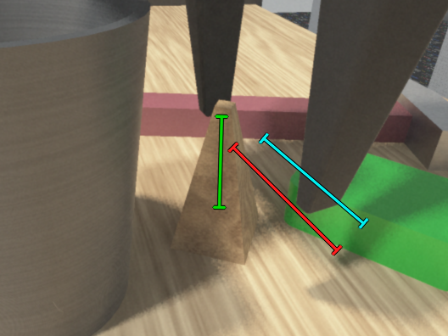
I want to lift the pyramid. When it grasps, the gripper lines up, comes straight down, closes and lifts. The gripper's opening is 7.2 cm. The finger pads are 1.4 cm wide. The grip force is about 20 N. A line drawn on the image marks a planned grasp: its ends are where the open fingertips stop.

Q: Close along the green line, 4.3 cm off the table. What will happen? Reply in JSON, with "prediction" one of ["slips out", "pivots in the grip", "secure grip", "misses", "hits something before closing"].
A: {"prediction": "secure grip"}
